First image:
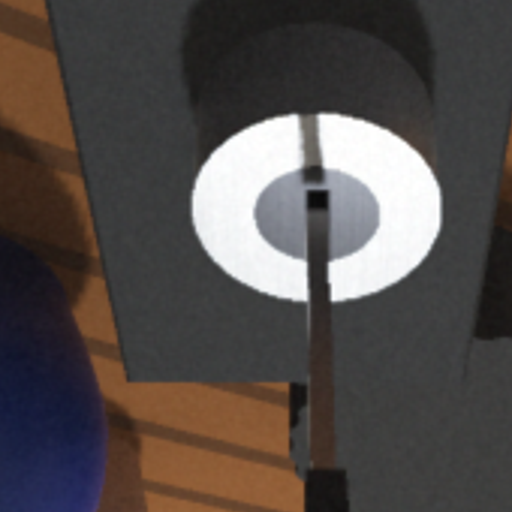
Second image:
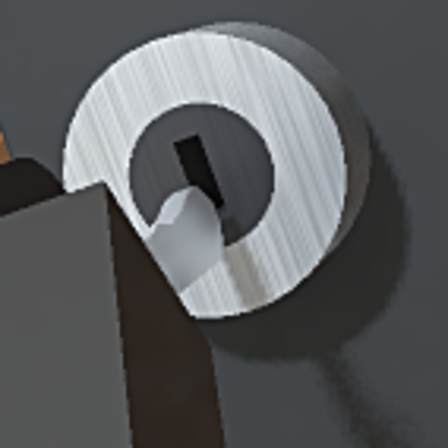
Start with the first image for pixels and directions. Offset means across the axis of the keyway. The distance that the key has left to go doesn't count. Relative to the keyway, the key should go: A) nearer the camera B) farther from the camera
B
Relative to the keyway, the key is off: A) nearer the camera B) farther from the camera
A
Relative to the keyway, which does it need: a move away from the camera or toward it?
away
